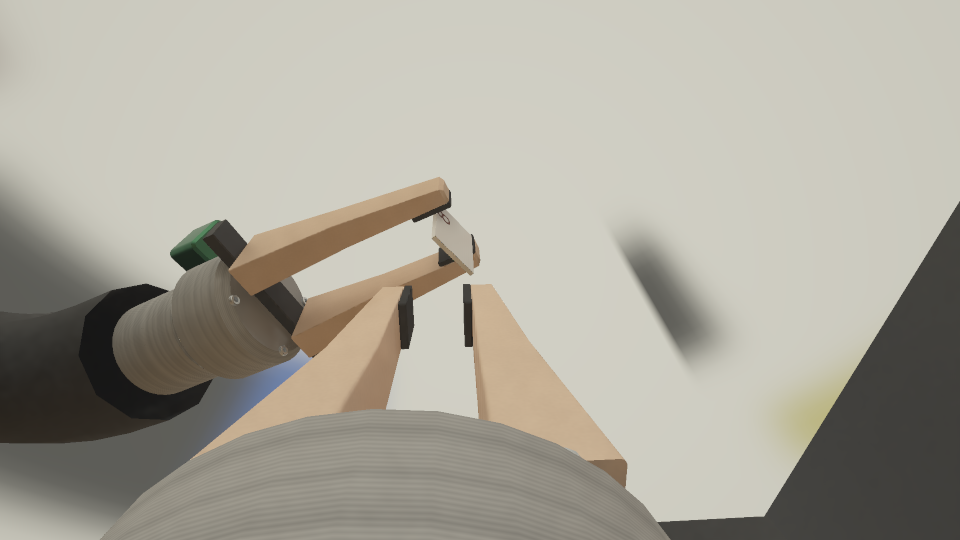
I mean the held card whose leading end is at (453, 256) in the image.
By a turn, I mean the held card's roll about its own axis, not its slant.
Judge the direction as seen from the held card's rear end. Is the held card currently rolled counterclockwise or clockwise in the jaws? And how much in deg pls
clockwise, 16°
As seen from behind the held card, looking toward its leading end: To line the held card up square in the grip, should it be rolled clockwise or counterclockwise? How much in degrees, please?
counterclockwise, 16°
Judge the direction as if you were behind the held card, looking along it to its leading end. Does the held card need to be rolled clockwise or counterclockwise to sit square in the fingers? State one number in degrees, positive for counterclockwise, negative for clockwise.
16
